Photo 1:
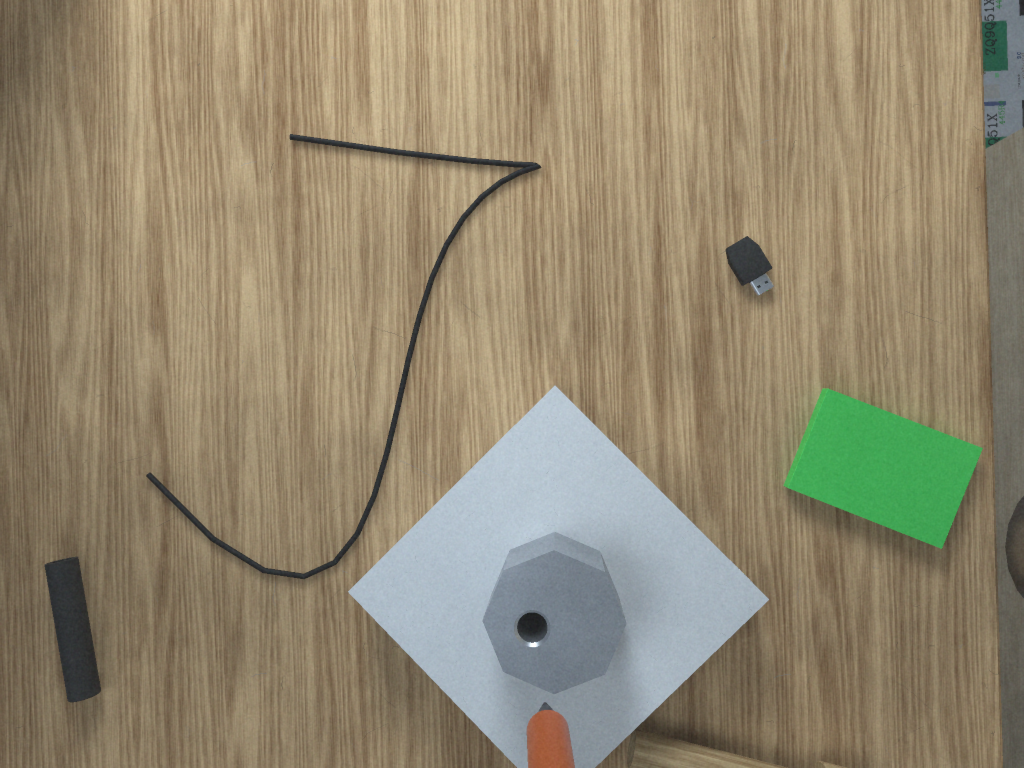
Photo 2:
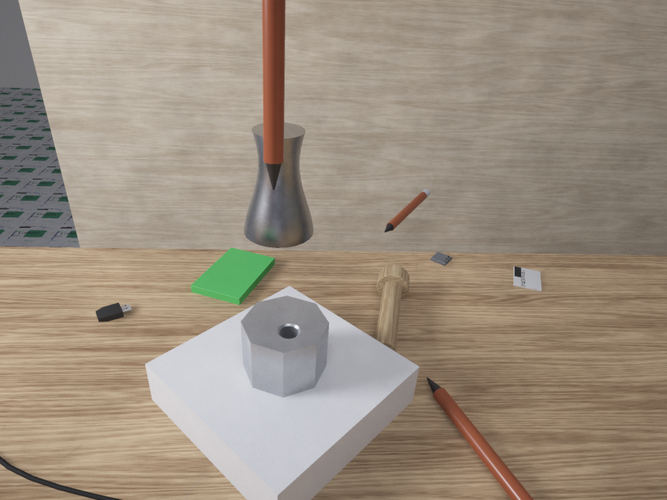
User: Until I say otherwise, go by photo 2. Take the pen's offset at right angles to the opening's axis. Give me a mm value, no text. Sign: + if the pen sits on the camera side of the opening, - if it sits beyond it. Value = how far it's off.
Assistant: -6.6
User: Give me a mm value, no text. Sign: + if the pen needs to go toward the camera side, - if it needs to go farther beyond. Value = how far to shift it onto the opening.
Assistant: 6.6
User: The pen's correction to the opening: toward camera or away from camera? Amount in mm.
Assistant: Toward camera, 6.6 mm.
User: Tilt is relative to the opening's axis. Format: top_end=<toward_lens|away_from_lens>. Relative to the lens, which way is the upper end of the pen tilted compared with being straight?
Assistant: top_end=away_from_lens
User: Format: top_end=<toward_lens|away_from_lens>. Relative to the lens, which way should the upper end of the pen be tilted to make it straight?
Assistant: top_end=toward_lens
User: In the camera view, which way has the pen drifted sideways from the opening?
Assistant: To the left
